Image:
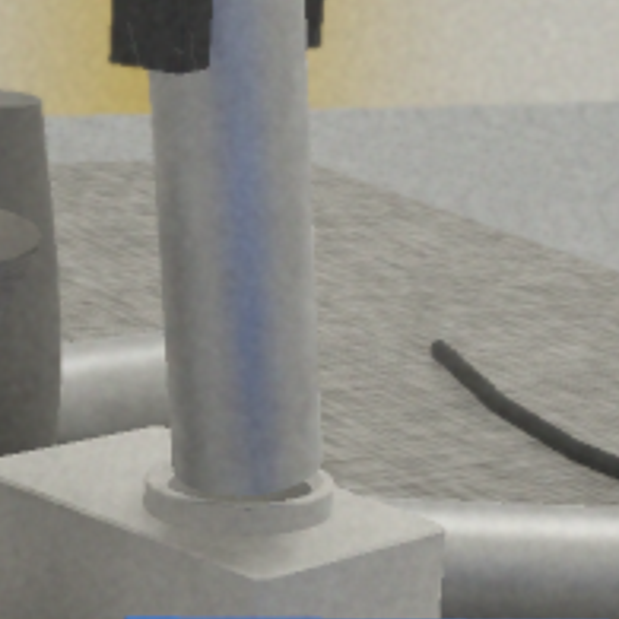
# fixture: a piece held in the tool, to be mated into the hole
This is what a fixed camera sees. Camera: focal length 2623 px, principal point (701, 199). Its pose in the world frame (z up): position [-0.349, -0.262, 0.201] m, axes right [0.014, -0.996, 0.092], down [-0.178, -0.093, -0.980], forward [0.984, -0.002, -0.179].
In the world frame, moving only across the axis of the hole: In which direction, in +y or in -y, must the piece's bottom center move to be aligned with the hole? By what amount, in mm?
+y, 4.7 mm
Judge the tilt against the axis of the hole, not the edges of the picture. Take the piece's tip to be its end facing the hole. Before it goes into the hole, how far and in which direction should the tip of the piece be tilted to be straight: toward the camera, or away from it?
10° toward the camera
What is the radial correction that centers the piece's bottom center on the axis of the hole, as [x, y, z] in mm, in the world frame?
[21.1, 4.7, 0.0]
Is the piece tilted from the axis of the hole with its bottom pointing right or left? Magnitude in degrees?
Right, 6 deg
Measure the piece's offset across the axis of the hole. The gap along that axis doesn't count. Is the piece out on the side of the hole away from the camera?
No
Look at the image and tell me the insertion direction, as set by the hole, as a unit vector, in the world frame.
[0.00, 0.00, -1.00]
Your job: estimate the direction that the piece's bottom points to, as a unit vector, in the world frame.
[0.19, -0.07, -0.98]
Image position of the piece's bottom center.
(247, 461)
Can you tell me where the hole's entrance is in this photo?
(240, 477)
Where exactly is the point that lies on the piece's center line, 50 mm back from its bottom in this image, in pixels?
(235, 208)
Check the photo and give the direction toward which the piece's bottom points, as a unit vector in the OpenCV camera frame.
[-0.02, 0.93, 0.36]
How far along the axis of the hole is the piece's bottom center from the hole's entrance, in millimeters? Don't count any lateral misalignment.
9.8 mm
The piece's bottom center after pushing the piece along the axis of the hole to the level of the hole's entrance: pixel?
(244, 512)
